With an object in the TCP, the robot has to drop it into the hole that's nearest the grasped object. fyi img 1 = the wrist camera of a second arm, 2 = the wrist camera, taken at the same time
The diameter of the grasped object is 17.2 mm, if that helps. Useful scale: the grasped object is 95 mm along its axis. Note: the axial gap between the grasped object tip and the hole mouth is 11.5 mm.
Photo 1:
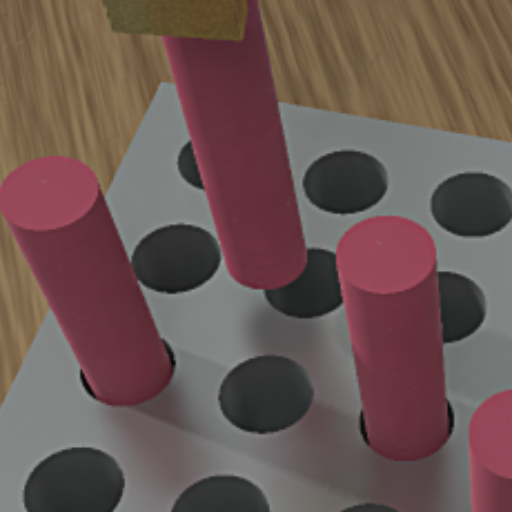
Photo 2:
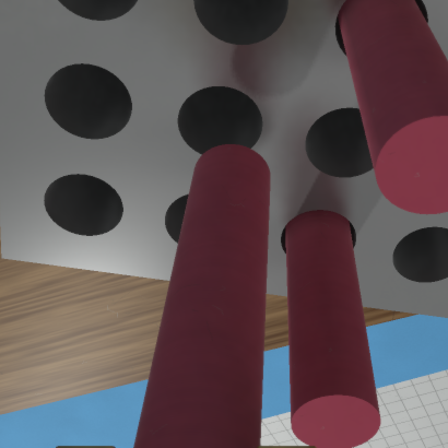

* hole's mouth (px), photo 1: (308, 282)
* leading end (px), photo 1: (266, 258)
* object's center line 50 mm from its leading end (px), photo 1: (221, 66)
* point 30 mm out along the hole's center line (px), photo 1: (287, 185)
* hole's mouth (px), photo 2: (220, 123)
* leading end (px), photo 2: (232, 176)
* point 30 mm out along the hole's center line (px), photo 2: (209, 204)
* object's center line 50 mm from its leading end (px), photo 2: (208, 364)
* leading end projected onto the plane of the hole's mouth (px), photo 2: (234, 148)
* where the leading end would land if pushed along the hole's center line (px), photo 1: (275, 292)
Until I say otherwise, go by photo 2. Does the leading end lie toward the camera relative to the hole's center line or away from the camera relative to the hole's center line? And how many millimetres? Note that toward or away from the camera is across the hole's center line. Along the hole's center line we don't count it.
away, 6 mm
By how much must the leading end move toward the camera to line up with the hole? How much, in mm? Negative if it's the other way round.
6
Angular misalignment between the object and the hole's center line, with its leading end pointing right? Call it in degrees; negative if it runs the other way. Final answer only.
1
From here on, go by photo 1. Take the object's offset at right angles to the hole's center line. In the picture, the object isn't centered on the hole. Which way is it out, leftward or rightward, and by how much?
Leftward, 7 mm
